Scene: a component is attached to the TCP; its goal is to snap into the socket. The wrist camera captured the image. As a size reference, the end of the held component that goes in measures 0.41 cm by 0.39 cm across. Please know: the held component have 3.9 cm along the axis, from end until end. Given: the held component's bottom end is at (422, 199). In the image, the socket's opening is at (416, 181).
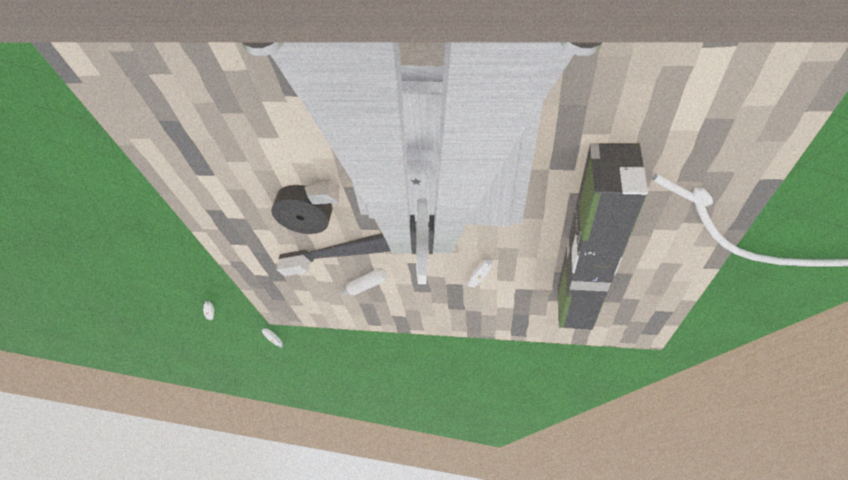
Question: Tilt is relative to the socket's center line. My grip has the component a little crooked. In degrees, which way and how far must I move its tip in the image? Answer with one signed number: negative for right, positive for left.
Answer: -6°
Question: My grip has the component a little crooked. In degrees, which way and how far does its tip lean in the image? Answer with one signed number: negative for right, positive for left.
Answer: 6°
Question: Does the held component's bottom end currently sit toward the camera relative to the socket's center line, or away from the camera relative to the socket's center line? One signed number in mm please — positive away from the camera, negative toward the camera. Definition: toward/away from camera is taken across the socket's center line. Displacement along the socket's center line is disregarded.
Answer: 0.3
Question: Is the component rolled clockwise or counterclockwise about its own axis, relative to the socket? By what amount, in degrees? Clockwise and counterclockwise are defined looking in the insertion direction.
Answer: Unclear from this view: probably between 20° clockwise and 14° counterclockwise. A closer look or another angle would help.
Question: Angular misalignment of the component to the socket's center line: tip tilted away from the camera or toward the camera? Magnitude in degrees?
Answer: 10° away
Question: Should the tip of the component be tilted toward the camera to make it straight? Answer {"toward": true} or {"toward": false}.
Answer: {"toward": true}
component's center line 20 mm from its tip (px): (422, 237)
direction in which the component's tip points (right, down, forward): [0.00, -0.74, 0.67]
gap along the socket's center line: 8.0 mm
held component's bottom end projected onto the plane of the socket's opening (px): (424, 183)
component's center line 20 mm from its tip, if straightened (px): (415, 242)
